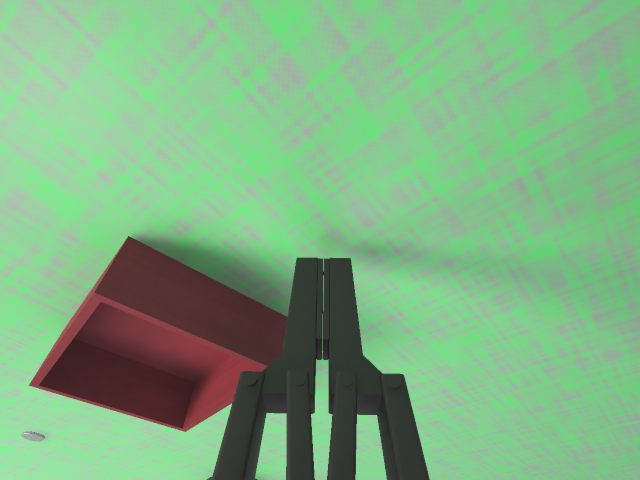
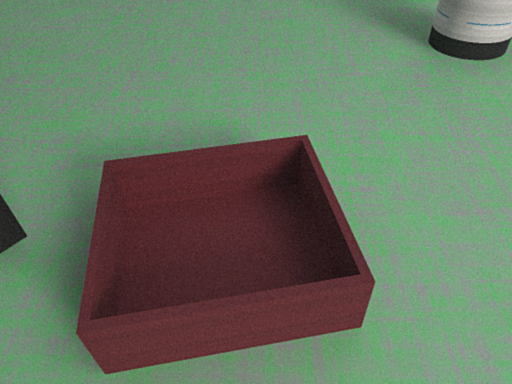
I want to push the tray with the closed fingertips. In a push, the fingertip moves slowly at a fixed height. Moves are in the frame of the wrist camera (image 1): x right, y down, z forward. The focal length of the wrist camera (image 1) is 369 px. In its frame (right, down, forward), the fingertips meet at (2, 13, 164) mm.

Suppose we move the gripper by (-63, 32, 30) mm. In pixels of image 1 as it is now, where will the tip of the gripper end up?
(202, 325)

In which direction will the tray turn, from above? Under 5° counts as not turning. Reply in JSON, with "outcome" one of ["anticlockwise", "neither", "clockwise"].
{"outcome": "neither"}

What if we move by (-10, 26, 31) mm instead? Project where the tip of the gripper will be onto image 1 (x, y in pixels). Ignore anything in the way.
(304, 314)

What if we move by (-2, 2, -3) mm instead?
(318, 274)
